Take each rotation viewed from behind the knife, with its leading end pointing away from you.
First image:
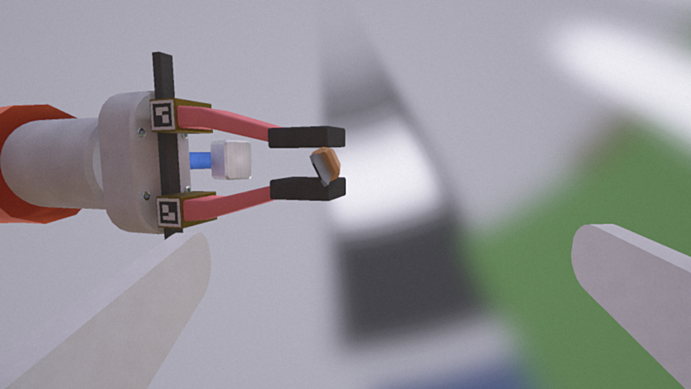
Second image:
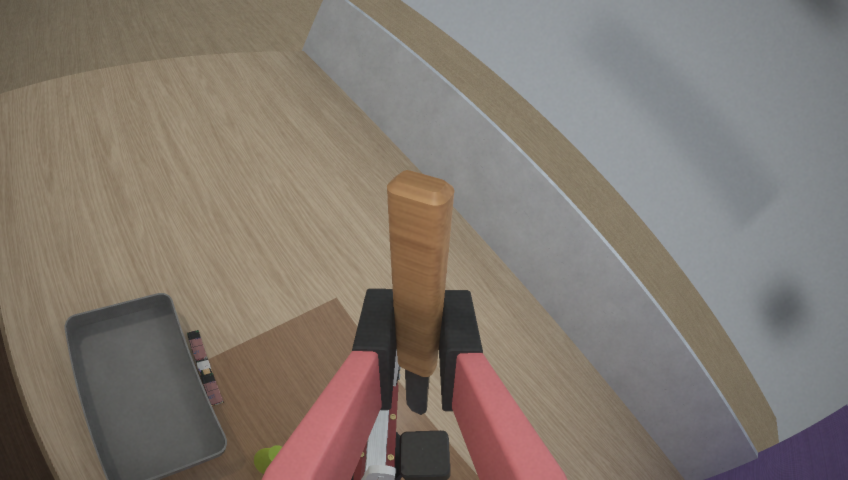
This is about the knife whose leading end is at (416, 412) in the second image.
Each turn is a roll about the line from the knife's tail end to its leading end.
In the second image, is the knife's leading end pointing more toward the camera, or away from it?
Away
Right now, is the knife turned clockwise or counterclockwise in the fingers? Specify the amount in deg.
25° clockwise
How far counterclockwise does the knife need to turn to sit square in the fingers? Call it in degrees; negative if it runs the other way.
+25
